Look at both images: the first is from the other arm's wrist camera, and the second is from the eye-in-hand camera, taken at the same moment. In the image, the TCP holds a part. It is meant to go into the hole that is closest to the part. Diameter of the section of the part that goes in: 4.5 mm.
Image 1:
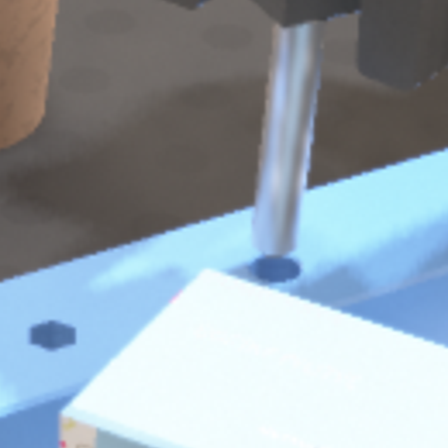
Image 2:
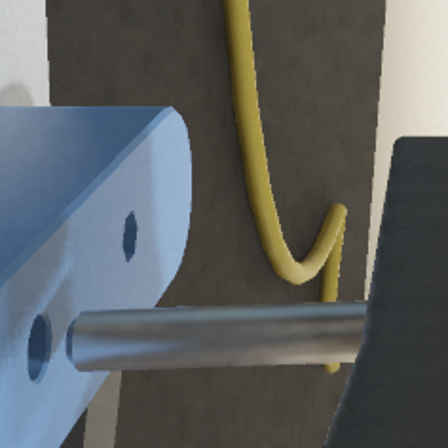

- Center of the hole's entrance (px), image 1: x=275, y=266
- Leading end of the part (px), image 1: x=273, y=248
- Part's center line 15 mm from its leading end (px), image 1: x=289, y=112
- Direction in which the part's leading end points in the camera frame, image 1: [-0.09, 0.78, 0.62]
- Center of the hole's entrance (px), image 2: x=39, y=347
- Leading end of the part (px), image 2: x=72, y=341
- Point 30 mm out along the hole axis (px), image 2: x=434, y=347
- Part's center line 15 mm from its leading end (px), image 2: x=267, y=334
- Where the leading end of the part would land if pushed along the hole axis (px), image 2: x=42, y=341
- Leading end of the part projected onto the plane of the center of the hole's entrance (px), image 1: x=271, y=269
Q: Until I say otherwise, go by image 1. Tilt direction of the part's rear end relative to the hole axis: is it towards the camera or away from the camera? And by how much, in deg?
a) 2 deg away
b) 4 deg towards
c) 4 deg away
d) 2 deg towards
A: d
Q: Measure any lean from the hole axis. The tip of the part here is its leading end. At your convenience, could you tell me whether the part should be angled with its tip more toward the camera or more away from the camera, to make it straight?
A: Toward
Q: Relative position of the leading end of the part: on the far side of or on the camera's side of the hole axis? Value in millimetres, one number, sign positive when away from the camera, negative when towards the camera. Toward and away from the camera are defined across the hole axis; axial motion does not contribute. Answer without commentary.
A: -0.5
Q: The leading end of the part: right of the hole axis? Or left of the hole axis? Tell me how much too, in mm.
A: 0.3 mm left
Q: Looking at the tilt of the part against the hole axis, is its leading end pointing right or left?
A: Left
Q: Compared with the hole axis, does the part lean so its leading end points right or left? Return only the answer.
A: Left
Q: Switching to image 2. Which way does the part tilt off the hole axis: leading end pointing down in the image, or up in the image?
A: Down
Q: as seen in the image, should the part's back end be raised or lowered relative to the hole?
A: it should be lowered.
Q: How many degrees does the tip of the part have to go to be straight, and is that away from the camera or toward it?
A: 2°, toward the camera
